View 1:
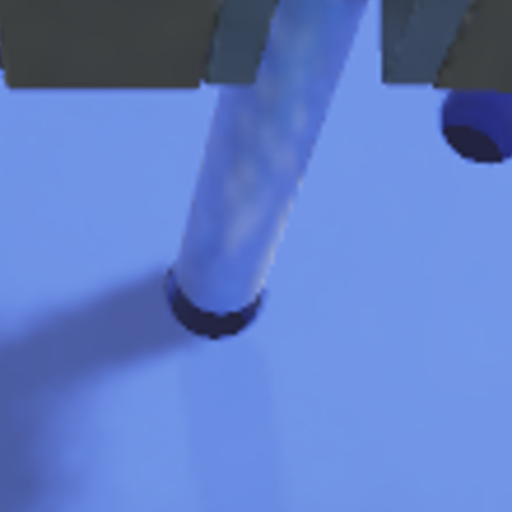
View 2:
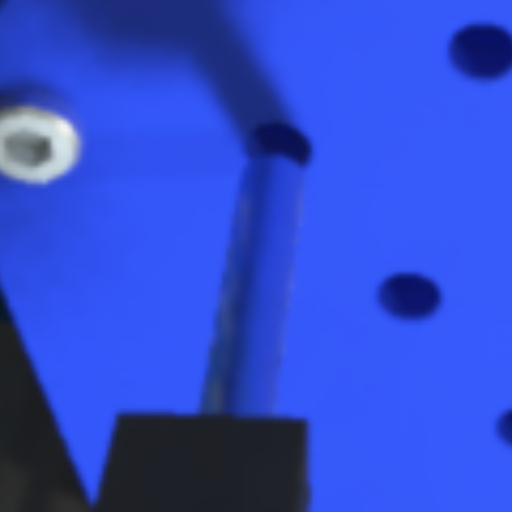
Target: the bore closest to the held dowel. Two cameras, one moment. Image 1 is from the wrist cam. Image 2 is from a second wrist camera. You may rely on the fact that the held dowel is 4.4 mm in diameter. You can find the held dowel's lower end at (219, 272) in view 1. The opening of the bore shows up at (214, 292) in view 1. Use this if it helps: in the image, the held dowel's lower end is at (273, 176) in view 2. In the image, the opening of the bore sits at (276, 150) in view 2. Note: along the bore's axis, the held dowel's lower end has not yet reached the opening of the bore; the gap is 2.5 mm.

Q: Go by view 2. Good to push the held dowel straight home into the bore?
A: Yes. It's lined up and straight, so slide it straight in.
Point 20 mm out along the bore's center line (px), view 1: (270, 113)
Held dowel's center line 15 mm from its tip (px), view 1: (261, 138)
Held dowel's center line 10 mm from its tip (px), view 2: (256, 288)
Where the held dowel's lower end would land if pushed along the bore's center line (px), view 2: (277, 150)
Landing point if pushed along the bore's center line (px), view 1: (214, 291)
